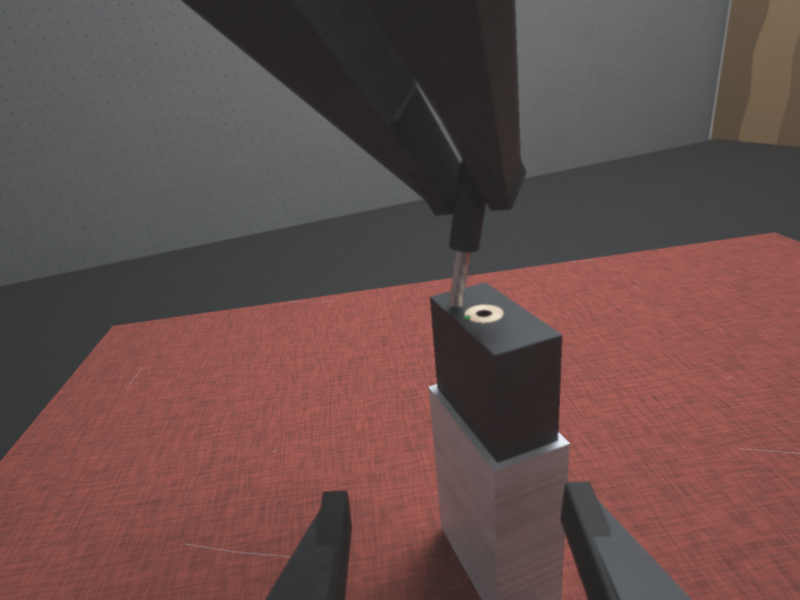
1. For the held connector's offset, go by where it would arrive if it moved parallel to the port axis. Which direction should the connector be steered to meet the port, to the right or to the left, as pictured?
It should be steered to the right.

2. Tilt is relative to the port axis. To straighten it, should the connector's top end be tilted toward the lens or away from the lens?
Away from the lens, 2 degrees.

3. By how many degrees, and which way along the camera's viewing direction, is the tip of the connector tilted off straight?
2° away from the camera

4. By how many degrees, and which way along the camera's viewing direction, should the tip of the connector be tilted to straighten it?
2° toward the camera

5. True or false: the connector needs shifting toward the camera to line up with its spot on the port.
True

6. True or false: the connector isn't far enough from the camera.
False

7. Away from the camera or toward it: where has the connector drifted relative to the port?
Away from it

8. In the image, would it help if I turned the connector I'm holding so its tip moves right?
Yes
